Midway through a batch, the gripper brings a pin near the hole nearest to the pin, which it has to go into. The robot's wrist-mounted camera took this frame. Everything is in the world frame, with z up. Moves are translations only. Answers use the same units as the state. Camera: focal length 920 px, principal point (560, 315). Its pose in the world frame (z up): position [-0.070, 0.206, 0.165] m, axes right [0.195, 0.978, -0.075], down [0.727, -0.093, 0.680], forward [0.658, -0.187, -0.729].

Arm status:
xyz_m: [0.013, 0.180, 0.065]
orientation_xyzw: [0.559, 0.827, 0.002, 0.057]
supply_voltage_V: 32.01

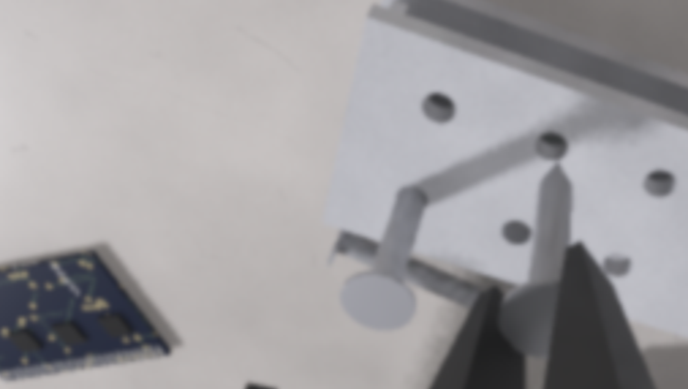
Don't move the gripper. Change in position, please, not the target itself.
[0.000, 0.000, 0.000]

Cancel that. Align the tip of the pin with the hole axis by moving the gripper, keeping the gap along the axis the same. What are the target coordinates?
[0.014, 0.178, 0.065]
